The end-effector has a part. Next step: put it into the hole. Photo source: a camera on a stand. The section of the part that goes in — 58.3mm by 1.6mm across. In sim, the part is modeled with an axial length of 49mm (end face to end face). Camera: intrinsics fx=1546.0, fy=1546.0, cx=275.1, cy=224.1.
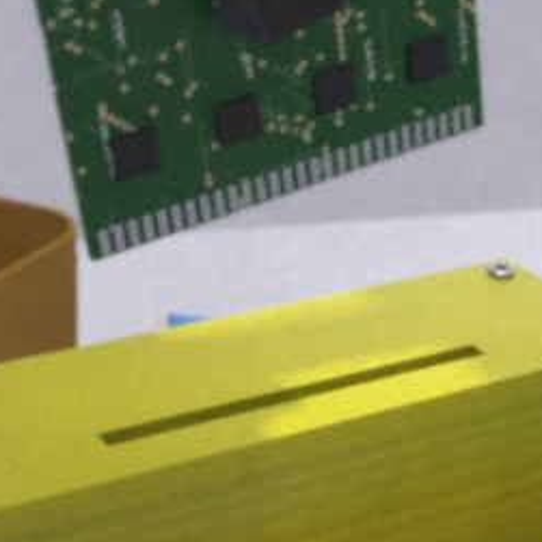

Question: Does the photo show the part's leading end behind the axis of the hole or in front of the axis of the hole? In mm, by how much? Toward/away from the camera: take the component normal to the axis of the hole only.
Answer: behind, 4.2 mm
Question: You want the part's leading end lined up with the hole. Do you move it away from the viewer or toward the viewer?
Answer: toward
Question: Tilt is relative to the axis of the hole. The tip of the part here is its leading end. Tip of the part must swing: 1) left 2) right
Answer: 1
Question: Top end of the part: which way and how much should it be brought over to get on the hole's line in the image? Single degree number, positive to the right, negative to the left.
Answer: 9°
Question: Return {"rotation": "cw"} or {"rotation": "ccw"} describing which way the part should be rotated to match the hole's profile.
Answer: {"rotation": "ccw"}
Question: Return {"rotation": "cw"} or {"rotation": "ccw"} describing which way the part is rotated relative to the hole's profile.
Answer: {"rotation": "cw"}
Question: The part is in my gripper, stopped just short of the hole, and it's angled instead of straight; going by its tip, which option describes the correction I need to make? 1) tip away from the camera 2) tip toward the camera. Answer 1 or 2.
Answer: 2
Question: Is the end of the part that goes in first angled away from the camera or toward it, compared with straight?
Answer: away
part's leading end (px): [295, 189]
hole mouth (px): [303, 391]
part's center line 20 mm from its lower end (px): [276, 49]
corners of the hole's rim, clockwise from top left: [96, 434], [471, 344], [486, 353], [107, 446]
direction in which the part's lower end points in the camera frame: [0.12, 0.87, 0.48]
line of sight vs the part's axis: 63°
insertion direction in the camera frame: [-0.04, 0.93, 0.35]
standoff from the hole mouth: 27.6 mm
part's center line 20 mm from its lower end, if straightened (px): [302, 41]
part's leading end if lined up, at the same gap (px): [313, 200]
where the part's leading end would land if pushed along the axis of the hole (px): [286, 376]
